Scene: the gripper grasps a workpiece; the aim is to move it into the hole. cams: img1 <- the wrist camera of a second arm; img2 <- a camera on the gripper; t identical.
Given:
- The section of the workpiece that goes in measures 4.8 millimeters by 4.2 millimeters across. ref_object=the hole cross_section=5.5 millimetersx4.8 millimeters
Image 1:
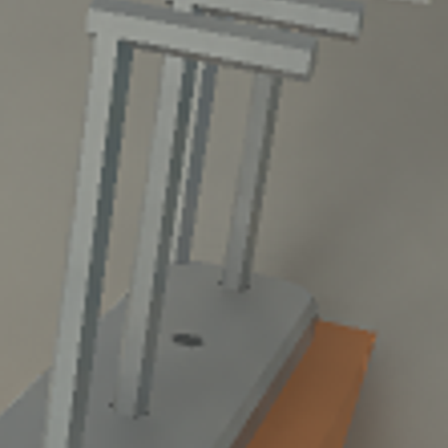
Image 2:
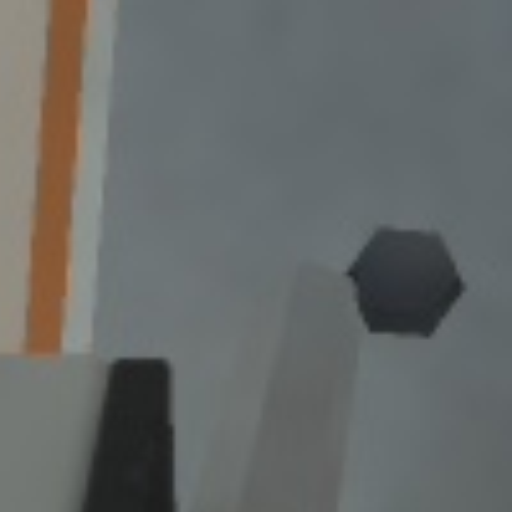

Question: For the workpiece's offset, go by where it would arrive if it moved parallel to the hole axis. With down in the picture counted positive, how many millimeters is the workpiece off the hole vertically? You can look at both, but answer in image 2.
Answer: -1 mm

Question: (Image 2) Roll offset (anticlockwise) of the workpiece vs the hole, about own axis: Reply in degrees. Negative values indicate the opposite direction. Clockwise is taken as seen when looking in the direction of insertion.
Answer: -16
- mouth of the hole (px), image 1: (188, 340)
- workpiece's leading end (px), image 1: (174, 260)
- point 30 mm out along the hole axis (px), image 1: (217, 145)
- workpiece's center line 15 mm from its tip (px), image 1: (189, 162)
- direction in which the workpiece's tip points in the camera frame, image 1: [-0.14, 0.93, 0.34]
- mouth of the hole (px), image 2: (404, 282)
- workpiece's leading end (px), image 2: (309, 312)
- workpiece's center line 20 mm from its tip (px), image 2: (288, 408)
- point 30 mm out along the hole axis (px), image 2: (392, 418)
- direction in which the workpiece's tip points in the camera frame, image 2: [0.00, -0.19, 0.98]
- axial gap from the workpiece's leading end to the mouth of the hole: 12 mm
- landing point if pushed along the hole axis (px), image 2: (319, 266)
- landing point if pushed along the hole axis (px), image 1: (164, 333)
